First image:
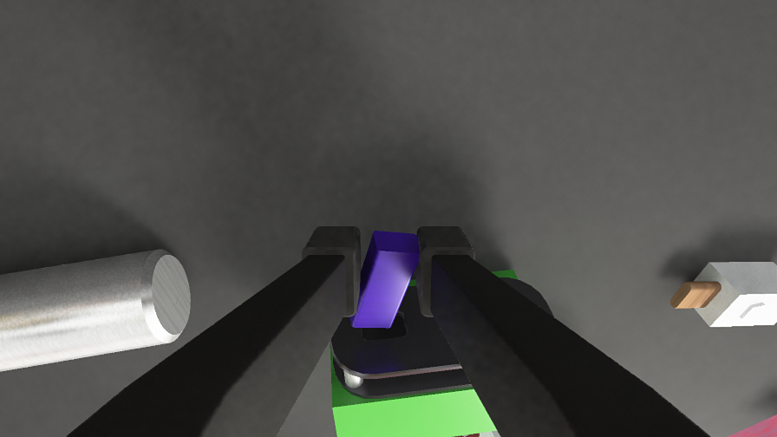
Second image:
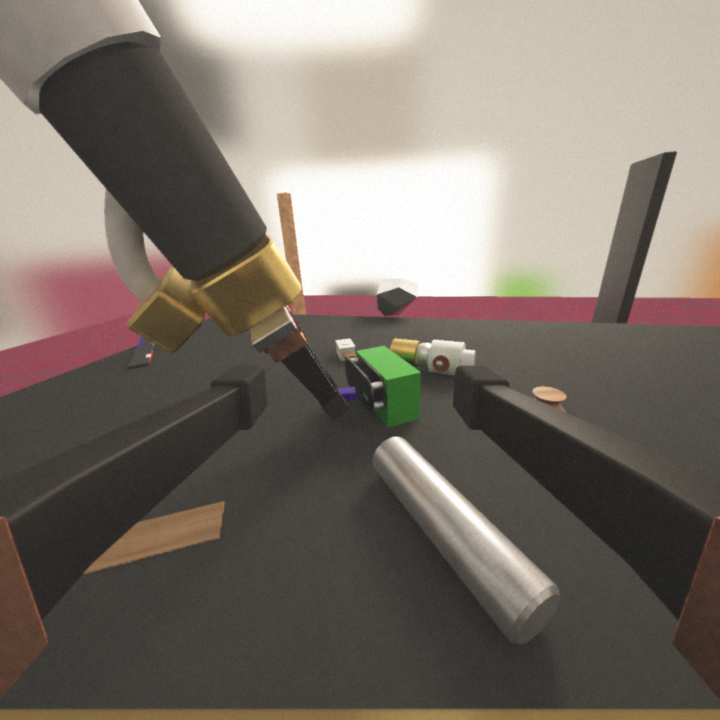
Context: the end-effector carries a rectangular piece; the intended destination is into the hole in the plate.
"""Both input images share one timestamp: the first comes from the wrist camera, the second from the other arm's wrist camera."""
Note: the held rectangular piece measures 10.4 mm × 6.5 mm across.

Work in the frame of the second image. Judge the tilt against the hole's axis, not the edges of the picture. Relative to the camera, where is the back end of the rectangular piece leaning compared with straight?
Away from the camera
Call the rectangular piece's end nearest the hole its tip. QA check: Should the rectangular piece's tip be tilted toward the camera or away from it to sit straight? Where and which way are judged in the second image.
The tip should be tilted 13° away from the camera.
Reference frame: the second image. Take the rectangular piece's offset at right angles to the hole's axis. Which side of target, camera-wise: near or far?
Near.
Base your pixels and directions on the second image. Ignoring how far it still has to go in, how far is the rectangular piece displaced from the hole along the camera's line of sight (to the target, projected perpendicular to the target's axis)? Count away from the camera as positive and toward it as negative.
-5 mm
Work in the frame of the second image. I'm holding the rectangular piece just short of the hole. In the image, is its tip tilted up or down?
Down
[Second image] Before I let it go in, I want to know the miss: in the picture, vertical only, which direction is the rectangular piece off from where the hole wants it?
Up
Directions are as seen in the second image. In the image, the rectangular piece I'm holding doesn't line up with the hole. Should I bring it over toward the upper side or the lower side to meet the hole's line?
lower
